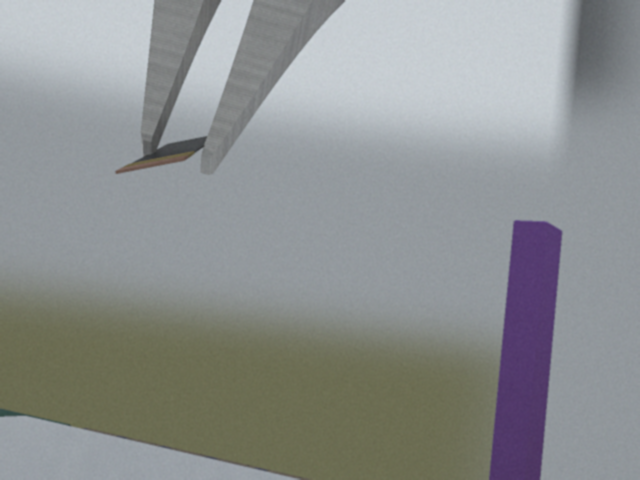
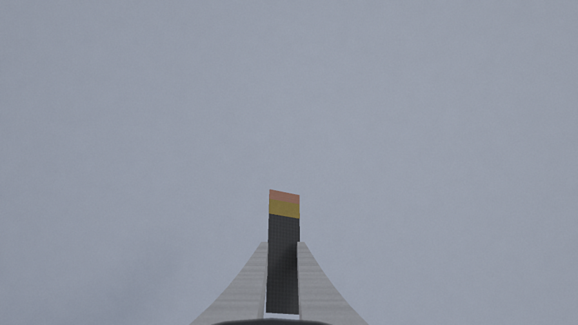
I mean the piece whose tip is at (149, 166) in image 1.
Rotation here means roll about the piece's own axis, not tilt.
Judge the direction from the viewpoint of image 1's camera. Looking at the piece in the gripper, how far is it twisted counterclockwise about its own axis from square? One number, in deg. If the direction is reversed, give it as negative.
+26.1
